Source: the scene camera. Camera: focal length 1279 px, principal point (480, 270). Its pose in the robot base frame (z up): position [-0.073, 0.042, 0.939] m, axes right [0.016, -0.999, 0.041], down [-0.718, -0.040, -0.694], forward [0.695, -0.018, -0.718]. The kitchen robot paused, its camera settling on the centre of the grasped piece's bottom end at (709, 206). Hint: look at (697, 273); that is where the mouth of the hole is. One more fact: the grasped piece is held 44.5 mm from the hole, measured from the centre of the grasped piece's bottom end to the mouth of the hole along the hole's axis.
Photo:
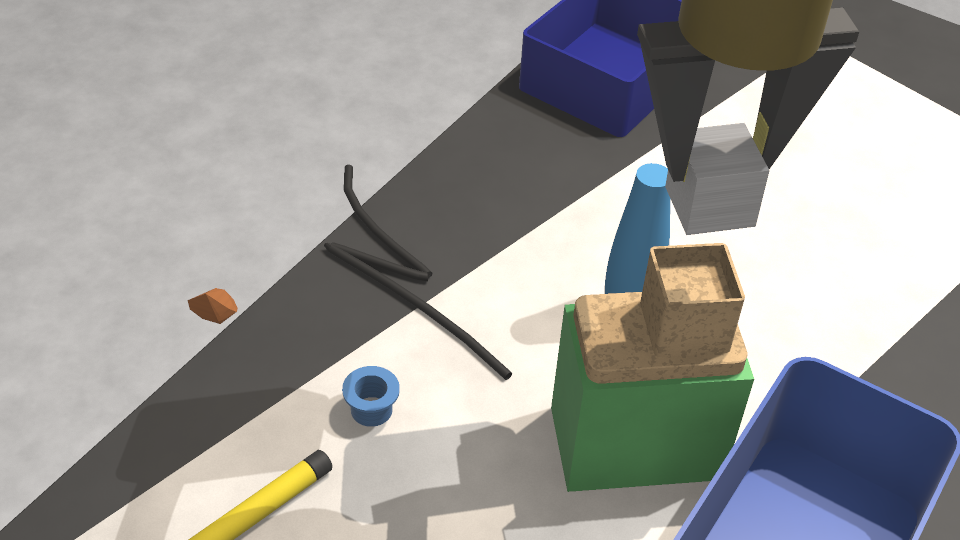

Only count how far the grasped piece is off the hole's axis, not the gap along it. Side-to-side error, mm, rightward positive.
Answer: -1.3 mm
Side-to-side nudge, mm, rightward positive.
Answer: 1.3 mm
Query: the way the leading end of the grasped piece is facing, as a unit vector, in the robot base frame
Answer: [0.00, -0.02, -1.00]
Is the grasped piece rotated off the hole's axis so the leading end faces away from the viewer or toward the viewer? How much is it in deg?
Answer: Away, 0.4°
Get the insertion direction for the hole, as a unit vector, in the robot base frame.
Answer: [0.00, 0.00, -1.00]
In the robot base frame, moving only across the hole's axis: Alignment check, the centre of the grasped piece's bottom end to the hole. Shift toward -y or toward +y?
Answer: -y
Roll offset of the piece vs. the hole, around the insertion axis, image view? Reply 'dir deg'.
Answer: ccw 4.4
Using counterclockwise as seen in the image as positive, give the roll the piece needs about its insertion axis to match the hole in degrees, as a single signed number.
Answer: -4.4
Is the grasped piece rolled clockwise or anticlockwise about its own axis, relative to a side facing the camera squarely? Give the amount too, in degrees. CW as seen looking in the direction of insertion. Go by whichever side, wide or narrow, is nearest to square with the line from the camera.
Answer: Anticlockwise, 26.0°
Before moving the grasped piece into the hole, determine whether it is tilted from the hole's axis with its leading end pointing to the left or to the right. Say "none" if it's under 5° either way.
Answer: none
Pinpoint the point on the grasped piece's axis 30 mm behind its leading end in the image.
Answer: (719, 157)
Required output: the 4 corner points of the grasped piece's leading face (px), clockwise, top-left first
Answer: (665, 186), (732, 178), (755, 226), (686, 235)
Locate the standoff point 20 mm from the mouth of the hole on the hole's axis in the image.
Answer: (703, 243)
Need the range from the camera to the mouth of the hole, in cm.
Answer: 63.0 cm
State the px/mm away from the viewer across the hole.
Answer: 1.4
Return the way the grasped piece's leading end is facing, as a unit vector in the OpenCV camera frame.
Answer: [-0.02, 0.69, 0.72]
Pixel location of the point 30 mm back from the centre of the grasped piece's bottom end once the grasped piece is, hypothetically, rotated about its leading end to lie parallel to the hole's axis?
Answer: (721, 157)
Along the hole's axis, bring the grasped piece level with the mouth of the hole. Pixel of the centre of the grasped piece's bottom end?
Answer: (694, 273)
